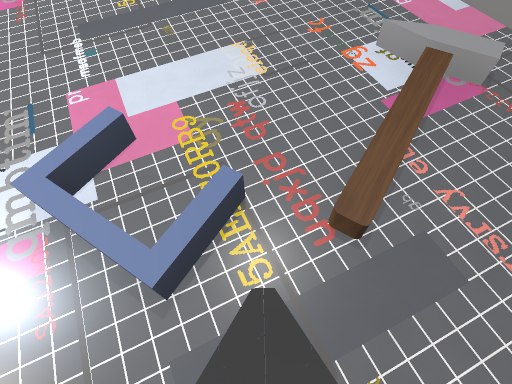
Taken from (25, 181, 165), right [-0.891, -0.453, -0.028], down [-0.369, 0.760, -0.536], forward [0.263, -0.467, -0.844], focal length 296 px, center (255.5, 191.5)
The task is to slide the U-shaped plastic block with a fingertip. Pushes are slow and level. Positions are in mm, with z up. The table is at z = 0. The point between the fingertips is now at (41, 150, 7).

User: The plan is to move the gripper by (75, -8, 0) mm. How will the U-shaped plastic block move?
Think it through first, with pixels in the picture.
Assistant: The push goes from (263, 298) to (155, 226).
In the picture, it goes mostly left.
The center of mass is at (120, 204). Projected to the push's height, it's at (124, 208).
The push's line passes through the center of mass.
Pushing left, through the center of mass, slides it with almost no turn.
Answer: It slides along with almost no turn.

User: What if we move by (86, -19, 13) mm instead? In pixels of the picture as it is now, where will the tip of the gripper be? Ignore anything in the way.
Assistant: (146, 194)

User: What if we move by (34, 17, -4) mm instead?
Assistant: (191, 300)
